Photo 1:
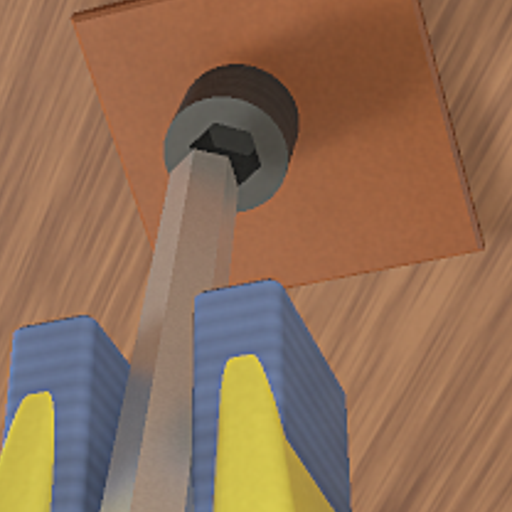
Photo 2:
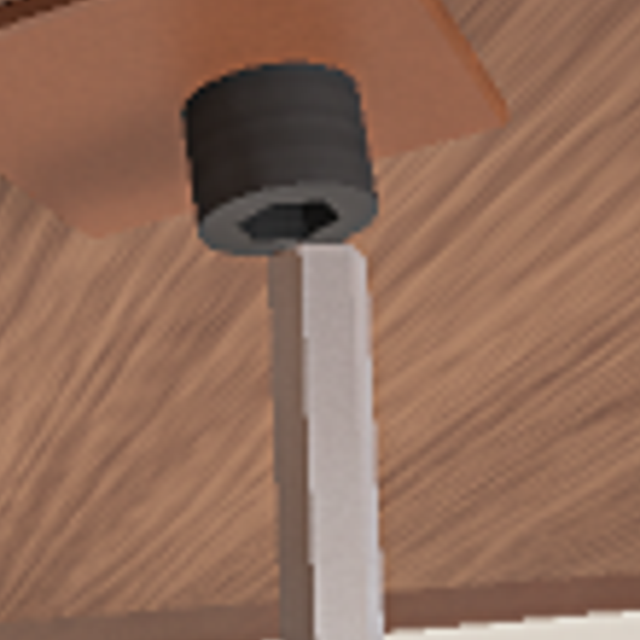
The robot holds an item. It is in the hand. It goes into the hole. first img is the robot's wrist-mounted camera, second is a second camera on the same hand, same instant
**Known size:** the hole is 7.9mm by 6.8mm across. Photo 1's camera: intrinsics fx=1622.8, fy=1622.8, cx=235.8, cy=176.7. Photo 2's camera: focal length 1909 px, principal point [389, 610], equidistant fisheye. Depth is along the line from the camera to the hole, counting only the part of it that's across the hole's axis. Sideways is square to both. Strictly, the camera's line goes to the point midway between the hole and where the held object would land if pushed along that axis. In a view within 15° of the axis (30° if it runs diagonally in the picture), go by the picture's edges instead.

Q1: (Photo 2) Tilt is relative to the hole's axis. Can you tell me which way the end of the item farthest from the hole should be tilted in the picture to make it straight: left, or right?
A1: Right
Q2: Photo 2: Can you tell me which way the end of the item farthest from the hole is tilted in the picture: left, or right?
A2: Left
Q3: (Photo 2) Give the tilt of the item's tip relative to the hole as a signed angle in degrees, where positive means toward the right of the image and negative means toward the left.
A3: +7°
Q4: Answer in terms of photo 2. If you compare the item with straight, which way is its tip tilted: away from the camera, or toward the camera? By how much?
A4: Toward the camera, 2 degrees
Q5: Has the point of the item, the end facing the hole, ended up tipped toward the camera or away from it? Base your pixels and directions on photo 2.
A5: Toward the camera
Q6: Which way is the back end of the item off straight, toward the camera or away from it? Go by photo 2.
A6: Away from the camera, by 2°.
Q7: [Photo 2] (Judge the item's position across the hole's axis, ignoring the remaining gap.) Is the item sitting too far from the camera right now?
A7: No
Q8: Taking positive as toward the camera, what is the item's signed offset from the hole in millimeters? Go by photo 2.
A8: +1 mm
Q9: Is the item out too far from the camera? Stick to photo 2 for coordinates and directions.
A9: No
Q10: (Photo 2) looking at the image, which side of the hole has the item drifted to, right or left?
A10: right
